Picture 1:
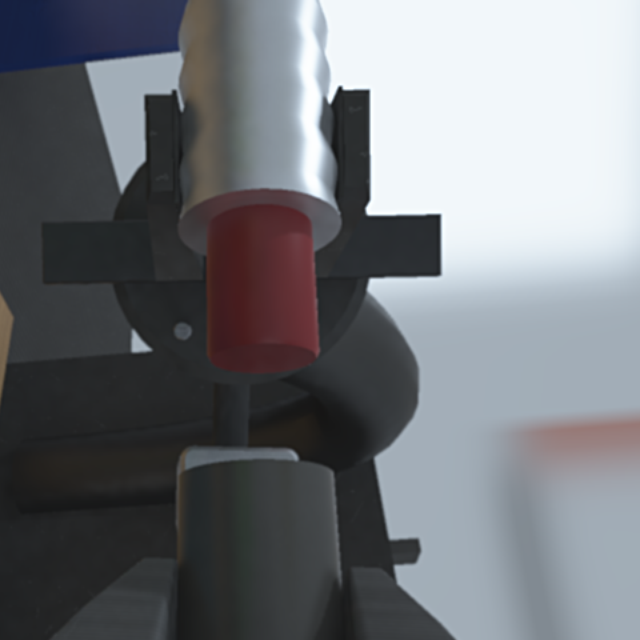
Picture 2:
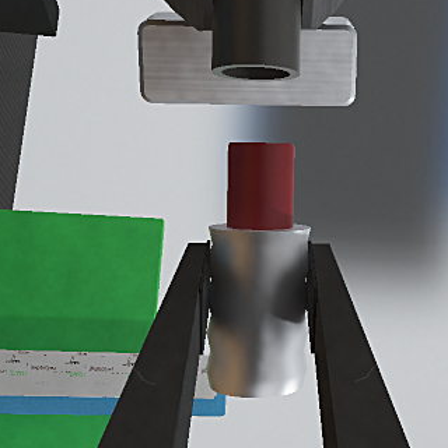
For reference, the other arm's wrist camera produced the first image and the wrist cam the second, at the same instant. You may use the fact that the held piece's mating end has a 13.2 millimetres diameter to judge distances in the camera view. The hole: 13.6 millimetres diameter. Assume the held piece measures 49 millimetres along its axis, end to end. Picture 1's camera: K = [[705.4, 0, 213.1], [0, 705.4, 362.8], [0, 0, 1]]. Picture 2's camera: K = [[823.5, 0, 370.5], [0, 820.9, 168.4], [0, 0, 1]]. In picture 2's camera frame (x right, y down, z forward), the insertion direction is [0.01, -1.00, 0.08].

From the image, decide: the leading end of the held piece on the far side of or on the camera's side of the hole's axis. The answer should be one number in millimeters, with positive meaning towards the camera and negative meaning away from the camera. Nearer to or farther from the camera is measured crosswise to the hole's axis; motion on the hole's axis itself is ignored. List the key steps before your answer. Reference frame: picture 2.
Tip at [261, 142], hole at [256, 73]
Gap along the axis ≈ 13.8 mm
Pushed straight in, it lands at [262, 75]
Its miss has a component of 1.4 px away from the camera
Scale that way ≈ 0.93 px/mm
Offset = 1.4 / 0.93 = 1.5 mm
=> -1.5
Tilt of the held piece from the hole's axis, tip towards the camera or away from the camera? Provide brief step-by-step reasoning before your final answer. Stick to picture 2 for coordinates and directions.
If it were straight, the held piece would be seen about 84° from end-on
It's seen about 89° from end-on
Its rear end leans 89 - 84 = 5° away from the camera, so its tip points towards the camera
=> Towards
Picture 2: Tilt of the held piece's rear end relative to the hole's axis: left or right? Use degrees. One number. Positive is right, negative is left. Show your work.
Tip at [261, 142]
30 mm back along its center line: [258, 292]
If it were straight, that would be at [258, 293]
The difference has a component of 0.1 px right
At about 5.07 px/mm, that's 0.1 / 5.07 = 0.0 mm
Its rear end leans asin(0.0 / 30) = 0° that way
=> 0
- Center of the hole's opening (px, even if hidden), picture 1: [255, 477]
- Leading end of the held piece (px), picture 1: [263, 359]
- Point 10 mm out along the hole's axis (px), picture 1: [252, 393]
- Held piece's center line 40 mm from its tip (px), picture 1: [254, 73]
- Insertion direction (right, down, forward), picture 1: [0.01, 0.93, -0.36]
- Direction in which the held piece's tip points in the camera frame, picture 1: [0.01, 0.96, -0.27]
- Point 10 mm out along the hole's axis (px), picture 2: [255, 123]
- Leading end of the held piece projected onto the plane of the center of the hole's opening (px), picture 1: [267, 474]
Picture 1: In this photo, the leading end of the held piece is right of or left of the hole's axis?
Right
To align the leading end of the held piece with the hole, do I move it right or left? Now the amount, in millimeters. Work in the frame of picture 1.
Left, 1.4 mm
